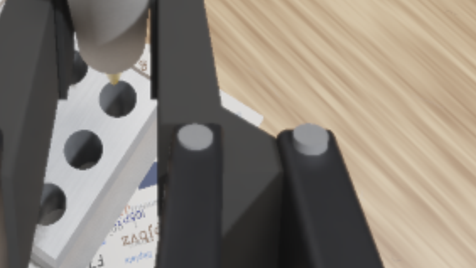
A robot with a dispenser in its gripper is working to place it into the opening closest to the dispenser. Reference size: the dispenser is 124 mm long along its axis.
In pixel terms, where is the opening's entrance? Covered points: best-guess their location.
[117, 98]

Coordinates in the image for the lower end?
[114, 80]

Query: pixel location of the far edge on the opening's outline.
[115, 80]

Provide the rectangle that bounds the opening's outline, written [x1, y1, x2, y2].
[98, 79, 137, 117]

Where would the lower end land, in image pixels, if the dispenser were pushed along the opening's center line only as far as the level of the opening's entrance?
[117, 113]

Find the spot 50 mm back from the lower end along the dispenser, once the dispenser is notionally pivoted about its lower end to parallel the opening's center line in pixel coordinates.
[106, 13]

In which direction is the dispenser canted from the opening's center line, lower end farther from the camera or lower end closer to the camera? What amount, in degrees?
Farther, 6 deg

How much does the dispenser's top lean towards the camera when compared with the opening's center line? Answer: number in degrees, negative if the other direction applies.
6

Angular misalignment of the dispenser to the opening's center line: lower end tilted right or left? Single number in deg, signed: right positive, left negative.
-1

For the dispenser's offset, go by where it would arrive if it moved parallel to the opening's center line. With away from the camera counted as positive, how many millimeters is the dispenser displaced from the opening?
-4.6 mm

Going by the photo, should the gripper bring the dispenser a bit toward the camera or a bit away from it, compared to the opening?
A bit away from the camera, 4.6 mm.
